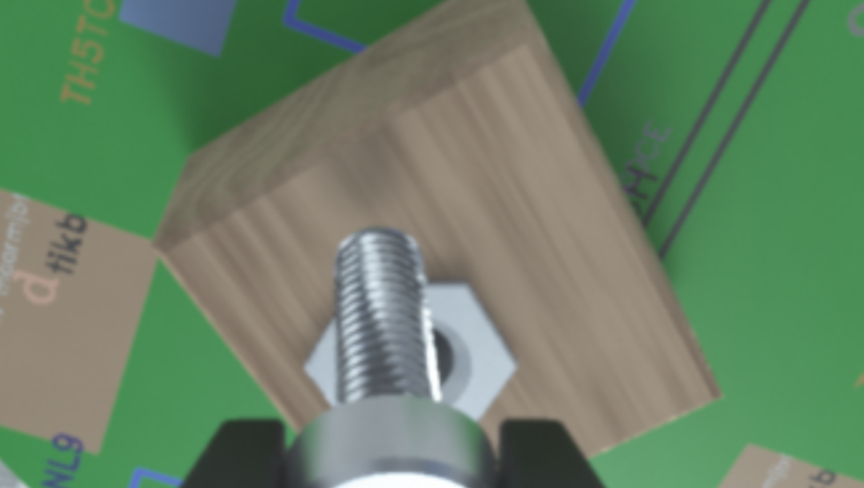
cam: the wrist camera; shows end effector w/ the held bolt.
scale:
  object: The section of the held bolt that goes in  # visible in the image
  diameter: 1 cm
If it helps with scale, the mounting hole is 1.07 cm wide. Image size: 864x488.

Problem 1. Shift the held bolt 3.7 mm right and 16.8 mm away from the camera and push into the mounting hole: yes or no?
No. Swing the held bolt's back end 2° left and 12° towards the camera, pivoting on its tip. Then make that move, and push it straight in.
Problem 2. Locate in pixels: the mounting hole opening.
(411, 368)
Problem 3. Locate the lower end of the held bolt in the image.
(378, 260)
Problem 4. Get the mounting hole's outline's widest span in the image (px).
88 px
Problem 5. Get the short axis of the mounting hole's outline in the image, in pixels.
75 px
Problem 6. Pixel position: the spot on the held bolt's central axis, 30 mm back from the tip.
(390, 464)
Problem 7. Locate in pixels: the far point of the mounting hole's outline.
(411, 405)
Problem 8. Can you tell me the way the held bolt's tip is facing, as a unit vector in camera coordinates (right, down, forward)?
[-0.04, -0.69, 0.72]
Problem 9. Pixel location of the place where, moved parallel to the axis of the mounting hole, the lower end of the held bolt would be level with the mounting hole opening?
(379, 242)
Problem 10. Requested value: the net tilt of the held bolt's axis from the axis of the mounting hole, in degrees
12°
